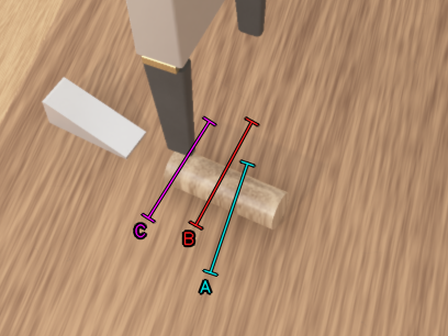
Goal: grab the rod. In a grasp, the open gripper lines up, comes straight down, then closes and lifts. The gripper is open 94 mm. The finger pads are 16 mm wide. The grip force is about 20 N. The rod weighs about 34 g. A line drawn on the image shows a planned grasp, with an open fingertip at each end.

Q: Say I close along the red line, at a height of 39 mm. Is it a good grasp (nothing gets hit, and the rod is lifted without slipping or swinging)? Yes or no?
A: No
